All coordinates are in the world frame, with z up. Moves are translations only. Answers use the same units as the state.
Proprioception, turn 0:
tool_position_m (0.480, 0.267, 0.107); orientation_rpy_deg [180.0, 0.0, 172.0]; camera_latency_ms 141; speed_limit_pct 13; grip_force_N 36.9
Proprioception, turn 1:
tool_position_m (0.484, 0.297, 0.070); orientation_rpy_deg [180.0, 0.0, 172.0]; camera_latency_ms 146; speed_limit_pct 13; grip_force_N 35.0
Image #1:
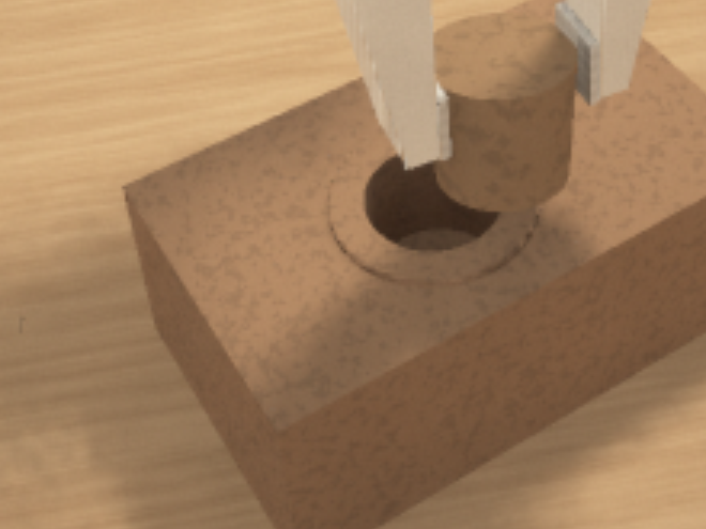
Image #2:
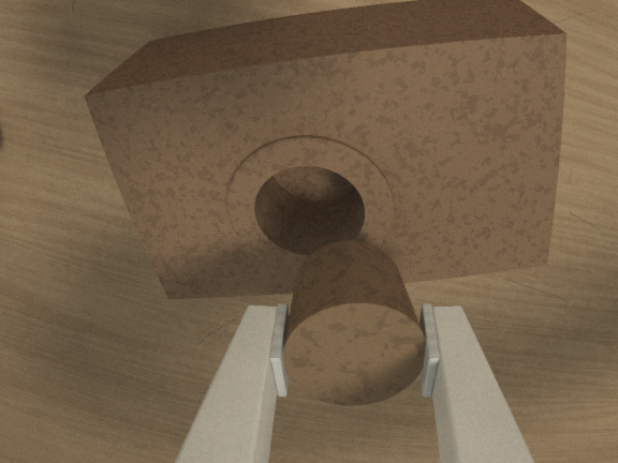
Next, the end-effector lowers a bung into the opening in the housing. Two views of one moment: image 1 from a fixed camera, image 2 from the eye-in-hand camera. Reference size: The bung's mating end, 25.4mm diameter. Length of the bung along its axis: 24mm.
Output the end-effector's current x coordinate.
0.484
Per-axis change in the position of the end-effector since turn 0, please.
(0.004, 0.030, -0.037)
